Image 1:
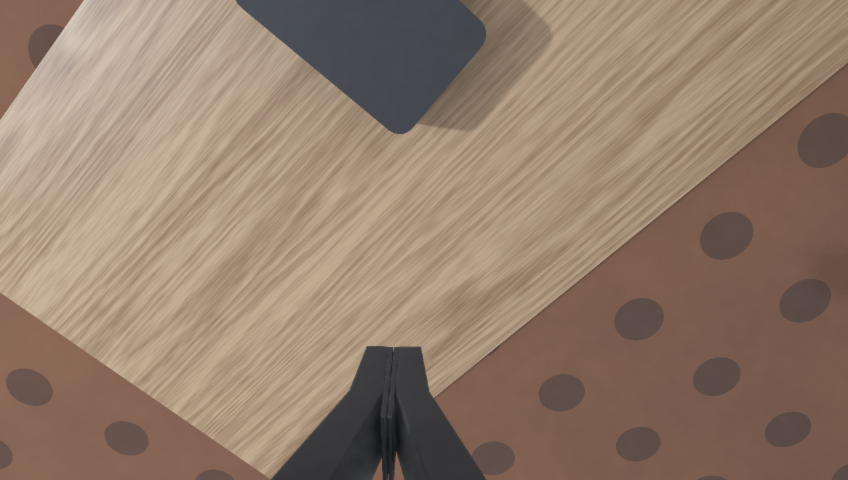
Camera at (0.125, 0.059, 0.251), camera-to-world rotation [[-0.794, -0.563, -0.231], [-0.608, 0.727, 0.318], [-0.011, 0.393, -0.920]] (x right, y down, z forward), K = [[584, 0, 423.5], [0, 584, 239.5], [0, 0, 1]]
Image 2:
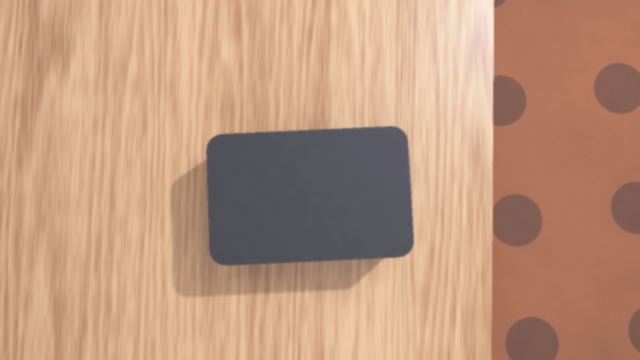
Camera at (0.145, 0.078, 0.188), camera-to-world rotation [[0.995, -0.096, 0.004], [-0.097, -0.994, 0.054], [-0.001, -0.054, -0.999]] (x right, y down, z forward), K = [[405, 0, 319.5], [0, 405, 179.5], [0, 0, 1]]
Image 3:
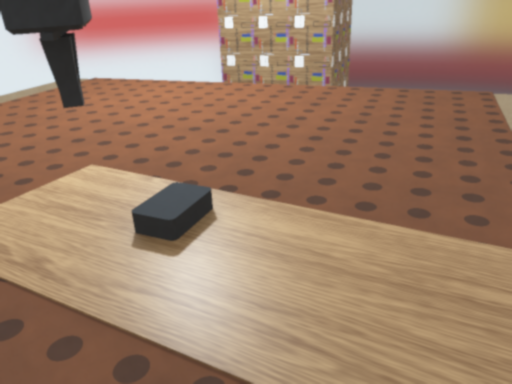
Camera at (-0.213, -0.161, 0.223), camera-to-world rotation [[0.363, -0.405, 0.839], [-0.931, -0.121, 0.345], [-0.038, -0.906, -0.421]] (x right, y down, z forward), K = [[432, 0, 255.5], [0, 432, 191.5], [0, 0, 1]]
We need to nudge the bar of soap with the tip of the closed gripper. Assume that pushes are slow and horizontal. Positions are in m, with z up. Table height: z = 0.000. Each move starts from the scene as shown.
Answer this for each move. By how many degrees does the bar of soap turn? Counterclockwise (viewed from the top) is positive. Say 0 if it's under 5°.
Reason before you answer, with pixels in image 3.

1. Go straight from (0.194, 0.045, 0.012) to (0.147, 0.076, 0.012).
Center of mass: (174, 209)
Path: (225, 193) to (182, 207)
Looking along the push, its line passes 0.001 m left of the center of mass.
That leaves almost no lever to turn it.
Answer: 0

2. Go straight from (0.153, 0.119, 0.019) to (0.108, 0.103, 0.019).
Center of mass: (174, 209)
Path: (150, 194) to (138, 214)
Looking along the push, its line passes 0.032 m right of the center of mass.
Pushing on the right turns it counterclockwise.
Answer: 15
